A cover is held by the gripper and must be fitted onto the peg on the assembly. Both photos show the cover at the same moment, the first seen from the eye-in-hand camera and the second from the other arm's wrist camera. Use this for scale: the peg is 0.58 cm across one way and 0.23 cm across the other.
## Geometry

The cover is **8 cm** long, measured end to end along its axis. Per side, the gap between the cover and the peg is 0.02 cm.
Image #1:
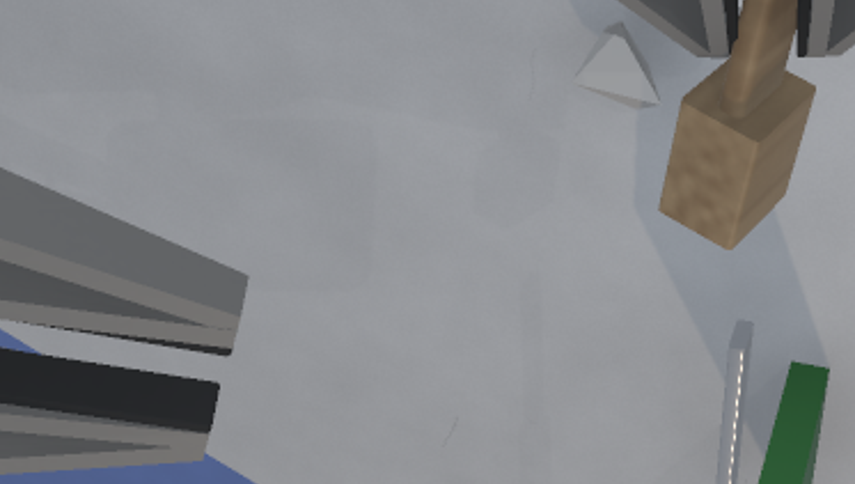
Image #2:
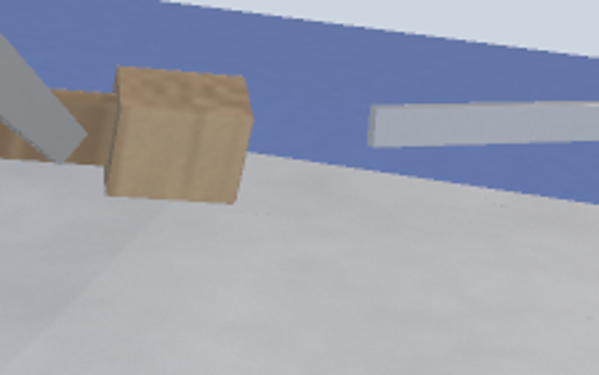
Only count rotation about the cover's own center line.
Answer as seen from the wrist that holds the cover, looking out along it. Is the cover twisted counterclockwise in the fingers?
No
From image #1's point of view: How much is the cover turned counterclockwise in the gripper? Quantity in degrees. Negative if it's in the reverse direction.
-31
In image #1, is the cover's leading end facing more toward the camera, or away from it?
Away
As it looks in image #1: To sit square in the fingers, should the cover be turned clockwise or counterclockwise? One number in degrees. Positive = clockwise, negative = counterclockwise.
-31
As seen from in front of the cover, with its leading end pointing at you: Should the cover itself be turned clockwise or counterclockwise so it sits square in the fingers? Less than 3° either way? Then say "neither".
Clockwise
